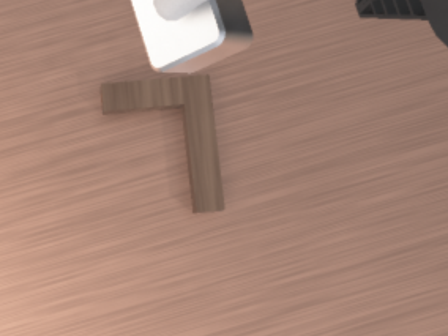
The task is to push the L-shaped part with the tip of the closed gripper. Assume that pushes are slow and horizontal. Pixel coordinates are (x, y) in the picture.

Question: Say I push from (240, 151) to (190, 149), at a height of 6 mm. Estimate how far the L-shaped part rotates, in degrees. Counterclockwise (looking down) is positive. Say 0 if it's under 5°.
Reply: -15
